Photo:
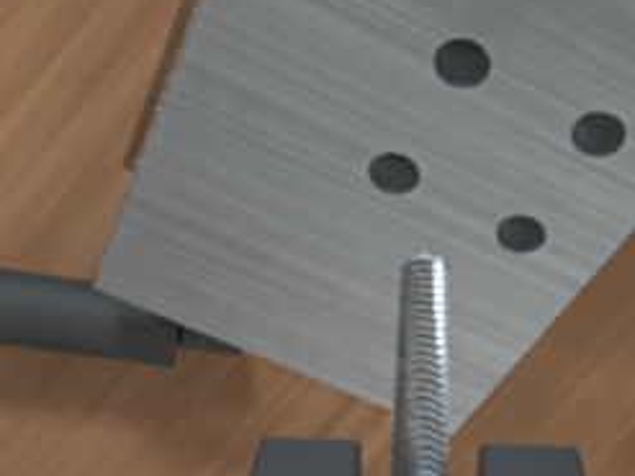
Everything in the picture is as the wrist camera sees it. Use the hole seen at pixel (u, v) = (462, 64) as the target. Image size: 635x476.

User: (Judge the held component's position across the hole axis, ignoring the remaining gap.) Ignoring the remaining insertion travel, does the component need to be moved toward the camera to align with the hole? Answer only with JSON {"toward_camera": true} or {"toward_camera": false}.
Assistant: {"toward_camera": true}
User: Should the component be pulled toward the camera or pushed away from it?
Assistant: pulled
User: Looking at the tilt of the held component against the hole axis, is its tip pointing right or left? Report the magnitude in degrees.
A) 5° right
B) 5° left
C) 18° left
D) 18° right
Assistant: B
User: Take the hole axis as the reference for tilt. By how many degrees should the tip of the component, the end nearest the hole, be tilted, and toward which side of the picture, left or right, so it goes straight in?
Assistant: 5° to the right
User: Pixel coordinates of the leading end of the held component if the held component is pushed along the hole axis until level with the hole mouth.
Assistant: (449, 126)
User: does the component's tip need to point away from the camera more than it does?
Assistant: no
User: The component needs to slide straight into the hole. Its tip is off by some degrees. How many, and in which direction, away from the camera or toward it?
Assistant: 5 degrees, away from the camera.
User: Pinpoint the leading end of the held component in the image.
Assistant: (425, 271)
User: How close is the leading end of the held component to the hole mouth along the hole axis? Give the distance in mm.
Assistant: 25 mm
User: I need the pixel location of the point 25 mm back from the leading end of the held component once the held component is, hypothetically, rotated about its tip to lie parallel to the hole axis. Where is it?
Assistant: (396, 444)
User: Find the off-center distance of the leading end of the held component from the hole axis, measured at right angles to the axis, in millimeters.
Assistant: 9 mm
